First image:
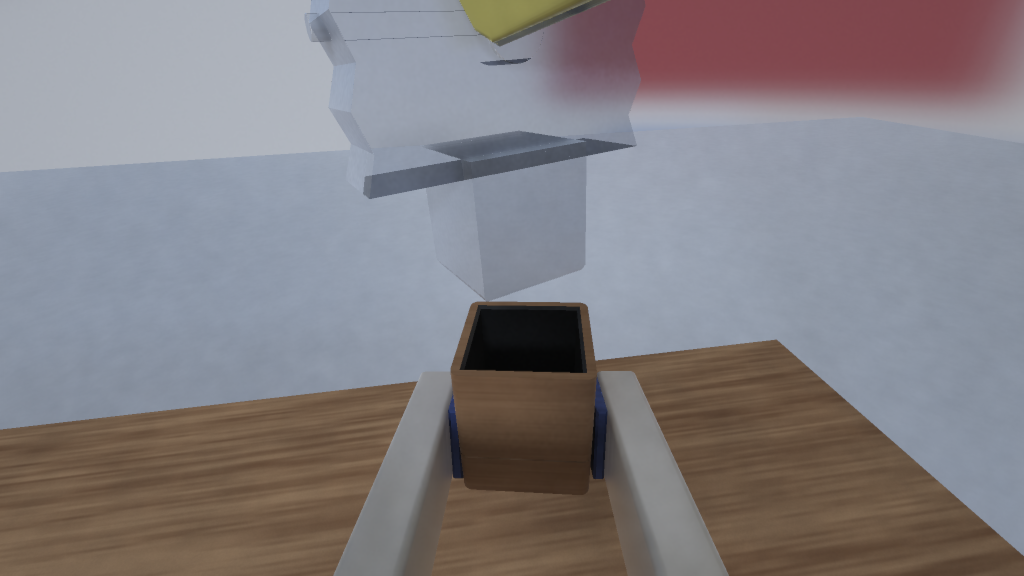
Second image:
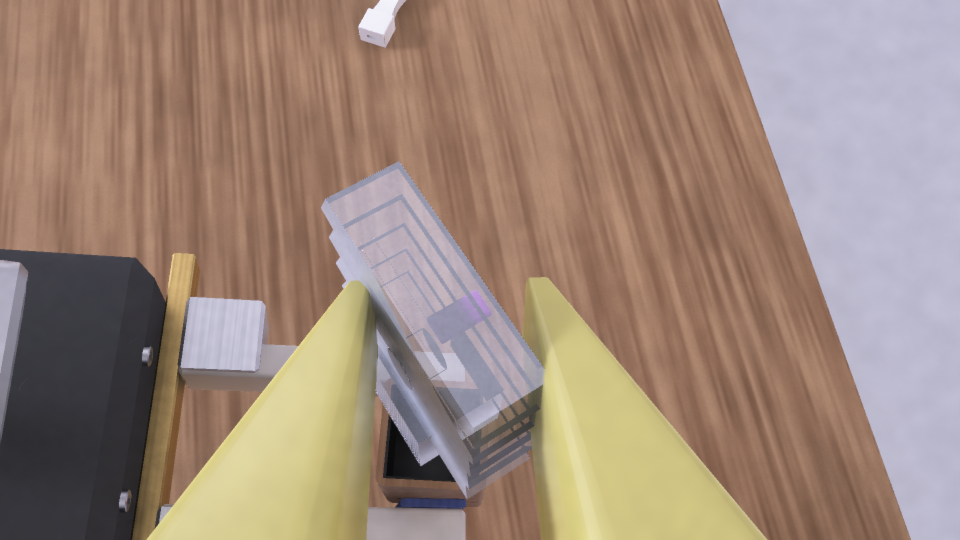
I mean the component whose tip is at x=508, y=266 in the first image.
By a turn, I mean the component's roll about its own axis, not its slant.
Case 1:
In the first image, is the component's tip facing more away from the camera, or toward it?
away
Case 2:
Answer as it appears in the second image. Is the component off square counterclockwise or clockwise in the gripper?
counterclockwise
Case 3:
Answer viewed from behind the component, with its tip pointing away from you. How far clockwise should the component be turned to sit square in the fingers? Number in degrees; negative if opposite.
31.0
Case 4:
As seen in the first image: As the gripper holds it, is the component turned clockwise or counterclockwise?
counterclockwise
